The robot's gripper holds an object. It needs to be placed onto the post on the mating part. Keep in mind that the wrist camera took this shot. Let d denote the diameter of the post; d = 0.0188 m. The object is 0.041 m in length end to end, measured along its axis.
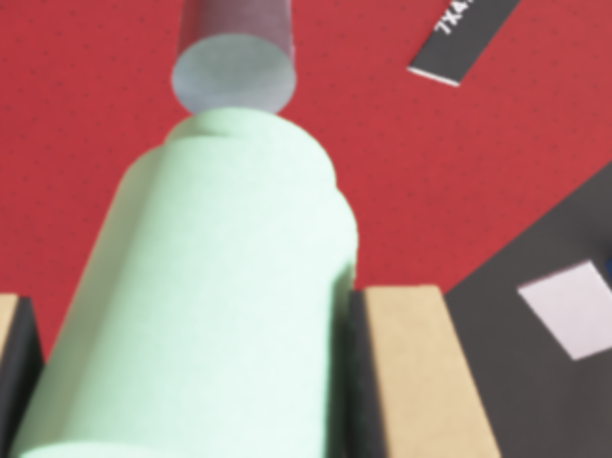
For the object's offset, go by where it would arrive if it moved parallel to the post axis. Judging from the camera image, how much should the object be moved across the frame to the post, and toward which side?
2.1 mm toward the left
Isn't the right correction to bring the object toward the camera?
Yes
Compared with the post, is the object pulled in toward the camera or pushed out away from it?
Pushed out
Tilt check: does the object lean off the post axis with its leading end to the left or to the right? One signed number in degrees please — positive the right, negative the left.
10
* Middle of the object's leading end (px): [246, 172]
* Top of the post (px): [234, 81]
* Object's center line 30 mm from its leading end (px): [193, 403]
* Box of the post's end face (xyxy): [172, 33, 295, 125]
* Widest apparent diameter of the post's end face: 123 px
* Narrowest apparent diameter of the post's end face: 91 px
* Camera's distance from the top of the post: 11.5 cm
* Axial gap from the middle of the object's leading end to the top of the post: 12.4 mm
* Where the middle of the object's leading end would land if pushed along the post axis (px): [247, 106]
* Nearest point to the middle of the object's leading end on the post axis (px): [232, 146]
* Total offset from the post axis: 5.6 mm
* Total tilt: 10 degrees
